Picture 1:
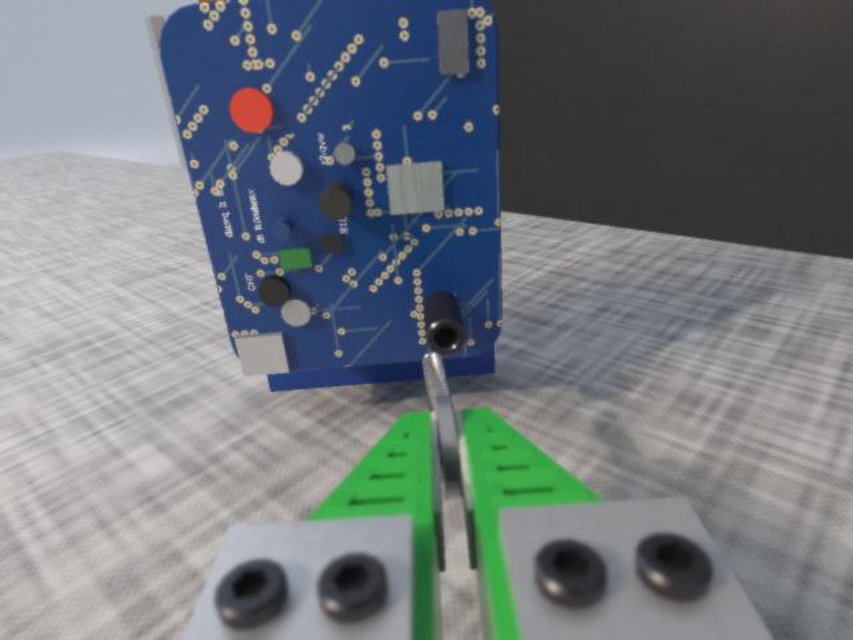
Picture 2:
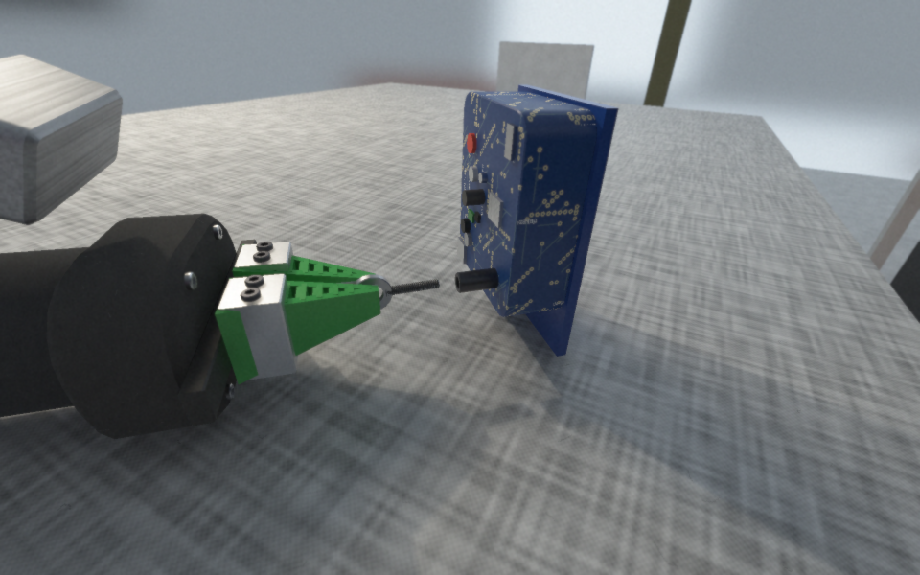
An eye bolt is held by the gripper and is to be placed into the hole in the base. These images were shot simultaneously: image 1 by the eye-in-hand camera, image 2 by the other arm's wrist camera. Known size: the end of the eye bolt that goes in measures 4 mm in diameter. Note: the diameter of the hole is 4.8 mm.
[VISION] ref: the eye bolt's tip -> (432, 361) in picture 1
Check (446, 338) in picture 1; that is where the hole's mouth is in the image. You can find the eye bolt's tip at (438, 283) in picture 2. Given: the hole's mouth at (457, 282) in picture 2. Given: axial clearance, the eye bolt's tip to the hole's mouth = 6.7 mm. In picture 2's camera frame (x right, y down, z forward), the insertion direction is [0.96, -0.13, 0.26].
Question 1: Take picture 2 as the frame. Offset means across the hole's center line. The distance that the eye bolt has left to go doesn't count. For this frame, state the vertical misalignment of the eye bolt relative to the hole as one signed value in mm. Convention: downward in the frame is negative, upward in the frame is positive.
+0.7 mm
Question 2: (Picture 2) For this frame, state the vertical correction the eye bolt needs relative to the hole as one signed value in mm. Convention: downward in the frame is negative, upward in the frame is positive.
-0.7 mm
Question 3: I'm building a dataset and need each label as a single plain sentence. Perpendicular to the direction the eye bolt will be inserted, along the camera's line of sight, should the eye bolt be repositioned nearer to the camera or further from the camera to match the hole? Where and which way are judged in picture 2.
It should be repositioned nearer to the camera.
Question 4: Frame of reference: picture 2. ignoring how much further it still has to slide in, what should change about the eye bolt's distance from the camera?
make it closer
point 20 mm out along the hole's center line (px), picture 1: (454, 393)
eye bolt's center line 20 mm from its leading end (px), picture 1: (443, 424)
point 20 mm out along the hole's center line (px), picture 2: (405, 289)
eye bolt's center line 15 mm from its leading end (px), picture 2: (400, 289)
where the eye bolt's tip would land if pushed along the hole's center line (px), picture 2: (455, 281)
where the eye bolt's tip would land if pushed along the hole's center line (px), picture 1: (431, 344)
